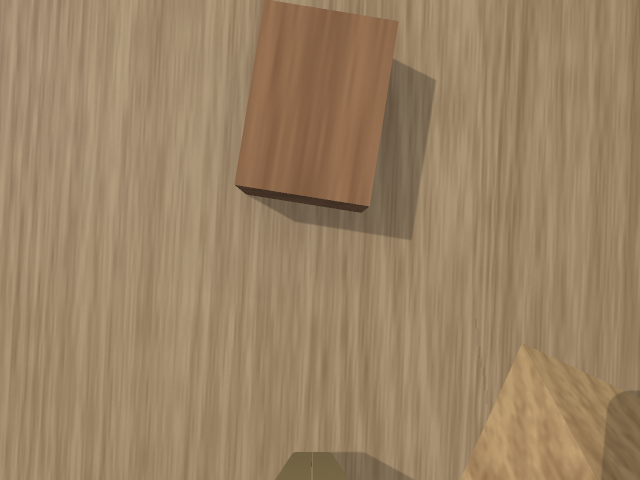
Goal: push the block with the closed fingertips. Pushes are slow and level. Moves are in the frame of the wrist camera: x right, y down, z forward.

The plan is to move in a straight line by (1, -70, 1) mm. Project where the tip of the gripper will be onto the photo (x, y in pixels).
(315, 179)

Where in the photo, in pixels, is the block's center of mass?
(316, 114)

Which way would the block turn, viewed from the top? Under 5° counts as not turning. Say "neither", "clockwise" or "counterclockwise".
neither

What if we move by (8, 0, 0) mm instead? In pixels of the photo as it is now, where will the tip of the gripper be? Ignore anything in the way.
(345, 458)
